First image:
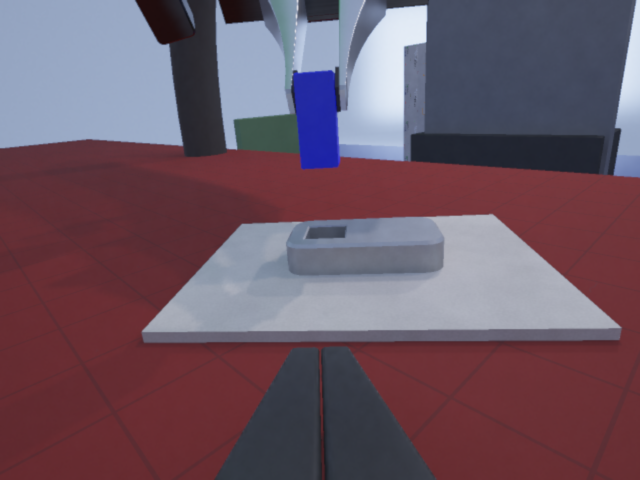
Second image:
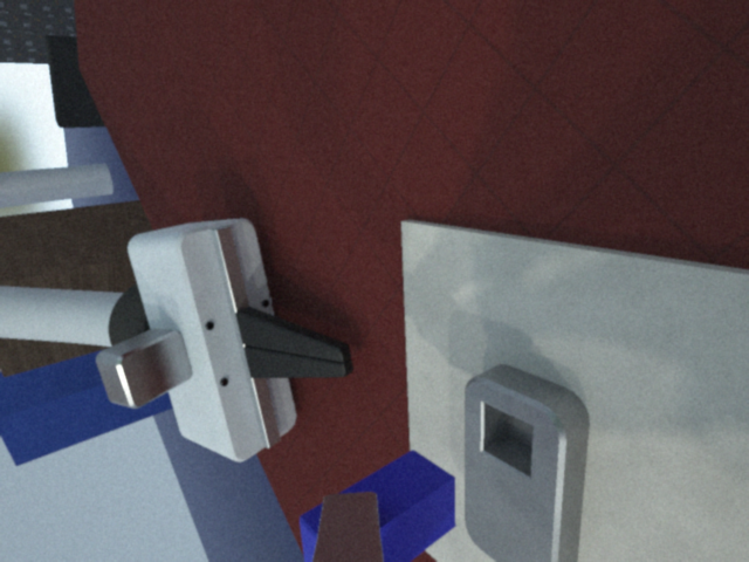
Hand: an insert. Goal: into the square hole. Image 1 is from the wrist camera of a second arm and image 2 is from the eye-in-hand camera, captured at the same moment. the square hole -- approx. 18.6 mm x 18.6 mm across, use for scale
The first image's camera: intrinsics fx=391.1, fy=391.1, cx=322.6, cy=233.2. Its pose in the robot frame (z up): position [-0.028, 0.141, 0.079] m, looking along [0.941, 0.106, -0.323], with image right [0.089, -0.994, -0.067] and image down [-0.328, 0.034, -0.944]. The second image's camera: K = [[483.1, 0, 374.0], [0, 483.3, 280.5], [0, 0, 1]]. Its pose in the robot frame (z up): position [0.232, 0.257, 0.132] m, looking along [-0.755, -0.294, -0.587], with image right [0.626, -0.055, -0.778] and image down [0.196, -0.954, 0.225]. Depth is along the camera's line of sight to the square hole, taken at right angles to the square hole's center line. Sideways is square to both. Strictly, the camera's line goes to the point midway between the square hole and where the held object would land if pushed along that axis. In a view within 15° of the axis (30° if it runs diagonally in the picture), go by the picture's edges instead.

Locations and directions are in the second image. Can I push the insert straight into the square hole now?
Yes. It's lined up and straight, so guide it straight in.
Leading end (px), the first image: (321, 165)
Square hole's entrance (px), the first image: (326, 231)
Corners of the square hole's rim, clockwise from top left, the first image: (309, 226), (346, 224), (344, 237), (304, 238)
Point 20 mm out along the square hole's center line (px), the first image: (323, 190)
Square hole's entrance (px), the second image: (505, 439)
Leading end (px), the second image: (435, 485)
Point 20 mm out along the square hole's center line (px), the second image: (463, 467)
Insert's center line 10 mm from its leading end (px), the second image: (409, 503)
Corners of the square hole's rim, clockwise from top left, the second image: (482, 403), (531, 427), (529, 478), (482, 451)
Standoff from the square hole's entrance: 32 mm
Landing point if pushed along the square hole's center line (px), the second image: (504, 439)
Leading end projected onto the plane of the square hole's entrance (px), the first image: (325, 231)
